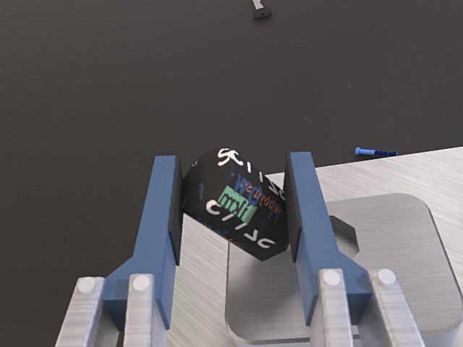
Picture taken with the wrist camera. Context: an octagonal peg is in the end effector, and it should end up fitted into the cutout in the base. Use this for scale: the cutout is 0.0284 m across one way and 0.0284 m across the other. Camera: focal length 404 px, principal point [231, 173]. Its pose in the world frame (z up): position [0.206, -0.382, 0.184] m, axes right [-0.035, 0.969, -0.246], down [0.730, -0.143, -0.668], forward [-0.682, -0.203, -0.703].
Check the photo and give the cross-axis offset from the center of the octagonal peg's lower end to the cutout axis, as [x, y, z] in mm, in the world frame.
[-0.6, 19.8, 0.0]
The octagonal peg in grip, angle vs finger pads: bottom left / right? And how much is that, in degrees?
40° right
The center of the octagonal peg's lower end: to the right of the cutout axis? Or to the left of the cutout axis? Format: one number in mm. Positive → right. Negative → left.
-19.8
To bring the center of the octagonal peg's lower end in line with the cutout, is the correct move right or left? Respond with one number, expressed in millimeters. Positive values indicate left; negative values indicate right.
-19.8
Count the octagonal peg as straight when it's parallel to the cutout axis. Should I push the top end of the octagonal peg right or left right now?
Right
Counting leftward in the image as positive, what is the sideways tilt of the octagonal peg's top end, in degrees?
27°
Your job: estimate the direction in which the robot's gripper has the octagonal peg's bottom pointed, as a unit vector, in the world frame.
[-0.02, 0.46, -0.89]
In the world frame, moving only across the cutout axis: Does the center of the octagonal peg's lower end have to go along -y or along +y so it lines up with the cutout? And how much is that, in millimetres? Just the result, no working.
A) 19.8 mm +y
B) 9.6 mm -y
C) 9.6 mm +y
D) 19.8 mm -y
A
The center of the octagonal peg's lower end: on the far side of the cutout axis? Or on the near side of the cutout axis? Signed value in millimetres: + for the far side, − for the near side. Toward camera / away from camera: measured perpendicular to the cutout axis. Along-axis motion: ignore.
+1.5
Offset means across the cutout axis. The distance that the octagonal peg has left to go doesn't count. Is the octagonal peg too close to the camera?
No.
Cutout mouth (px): [323, 242]
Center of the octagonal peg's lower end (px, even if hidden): [272, 228]
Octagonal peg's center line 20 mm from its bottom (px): [241, 206]
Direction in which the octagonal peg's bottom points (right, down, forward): [0.67, 0.51, 0.54]
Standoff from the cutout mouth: 15.9 mm
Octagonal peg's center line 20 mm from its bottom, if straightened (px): [263, 198]
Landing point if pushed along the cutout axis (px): [278, 248]
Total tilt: 28°
